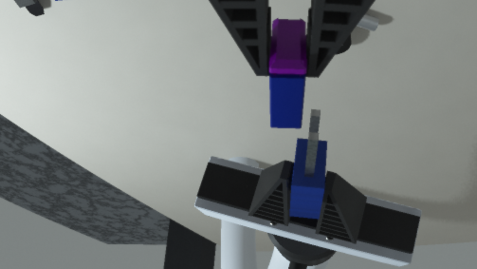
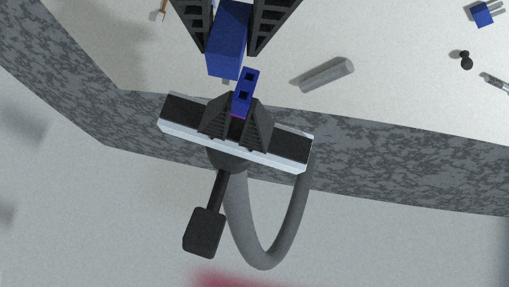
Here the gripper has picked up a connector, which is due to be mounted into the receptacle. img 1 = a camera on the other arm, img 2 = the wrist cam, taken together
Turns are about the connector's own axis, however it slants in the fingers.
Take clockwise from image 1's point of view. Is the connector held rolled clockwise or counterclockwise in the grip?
Counterclockwise
